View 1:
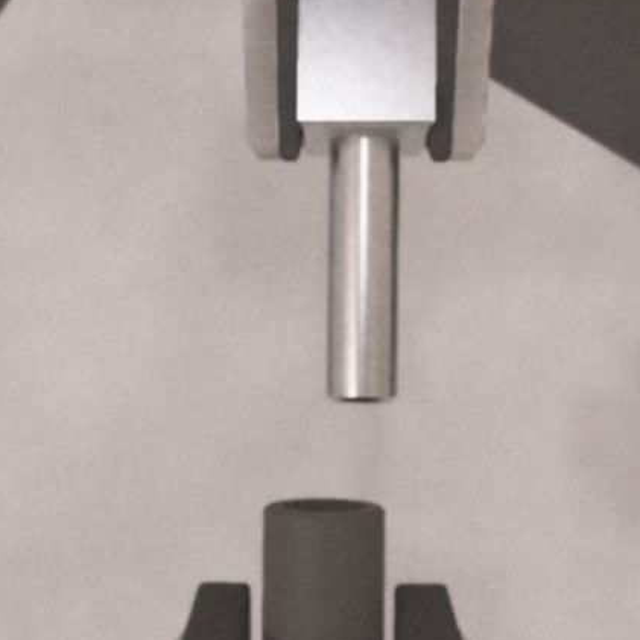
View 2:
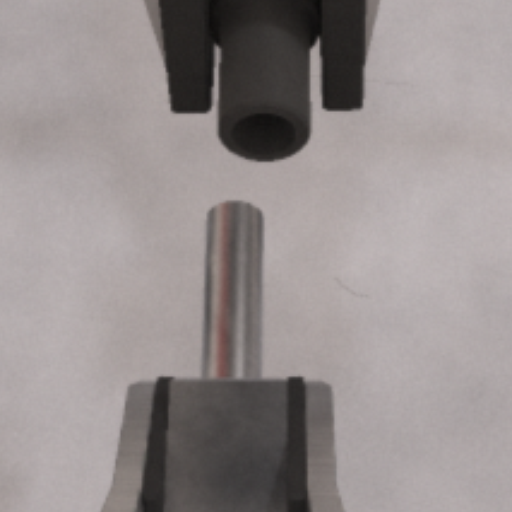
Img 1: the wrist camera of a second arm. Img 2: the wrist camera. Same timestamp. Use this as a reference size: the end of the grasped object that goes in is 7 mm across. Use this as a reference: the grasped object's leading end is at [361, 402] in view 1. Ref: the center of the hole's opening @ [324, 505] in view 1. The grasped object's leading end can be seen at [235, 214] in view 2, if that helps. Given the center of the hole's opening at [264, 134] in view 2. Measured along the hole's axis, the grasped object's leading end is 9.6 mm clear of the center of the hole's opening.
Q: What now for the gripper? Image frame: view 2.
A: Shift the grasped object 3.3 mm right and 3.2 mm toward the camera. Then slide it straight in.
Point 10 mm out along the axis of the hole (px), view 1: [325, 398]
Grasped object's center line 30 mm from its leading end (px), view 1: [365, 95]
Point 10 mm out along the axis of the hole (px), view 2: [263, 202]
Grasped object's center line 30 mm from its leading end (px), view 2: [230, 441]
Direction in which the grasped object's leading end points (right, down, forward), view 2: [0.00, -0.89, 0.46]
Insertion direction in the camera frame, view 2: [0.00, -0.89, 0.46]
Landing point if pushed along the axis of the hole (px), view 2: [236, 150]
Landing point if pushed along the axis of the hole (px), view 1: [360, 501]
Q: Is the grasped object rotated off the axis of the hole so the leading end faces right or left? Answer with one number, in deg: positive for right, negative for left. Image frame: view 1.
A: 0
